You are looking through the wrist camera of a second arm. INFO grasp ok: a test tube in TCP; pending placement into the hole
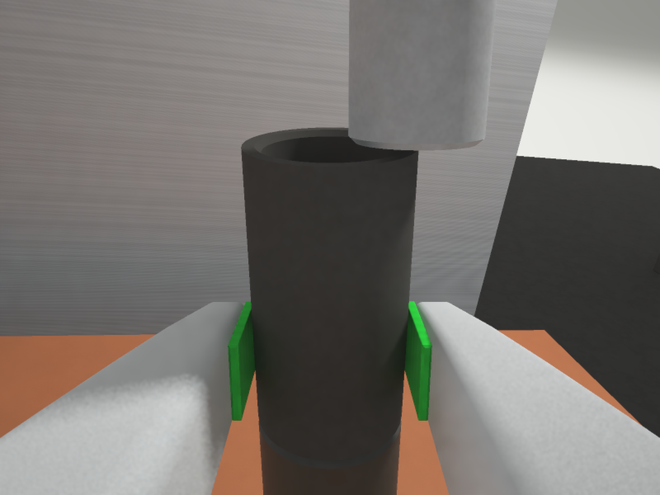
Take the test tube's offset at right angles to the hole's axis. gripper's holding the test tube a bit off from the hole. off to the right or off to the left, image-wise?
to the right
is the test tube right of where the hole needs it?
yes
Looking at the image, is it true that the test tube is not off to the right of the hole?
No
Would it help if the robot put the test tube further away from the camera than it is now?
Yes
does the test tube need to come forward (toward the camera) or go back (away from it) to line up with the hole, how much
back, 2 mm
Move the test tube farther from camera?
Yes
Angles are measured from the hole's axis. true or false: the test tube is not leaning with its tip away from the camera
true
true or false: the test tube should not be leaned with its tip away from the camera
false
